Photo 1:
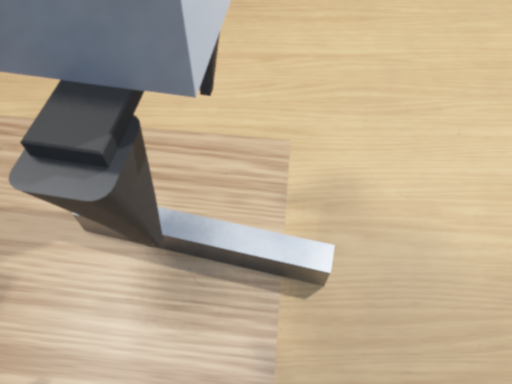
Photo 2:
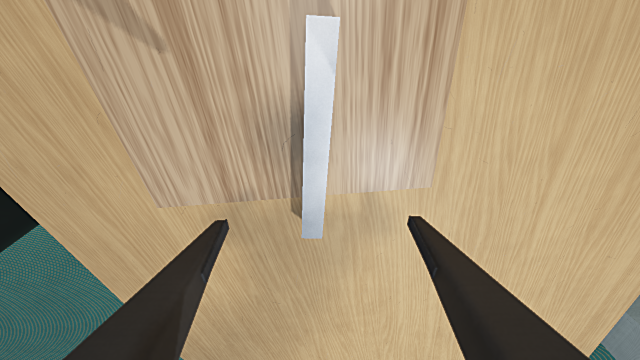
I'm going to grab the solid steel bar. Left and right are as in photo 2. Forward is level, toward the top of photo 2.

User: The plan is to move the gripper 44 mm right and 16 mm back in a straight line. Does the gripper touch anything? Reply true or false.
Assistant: false
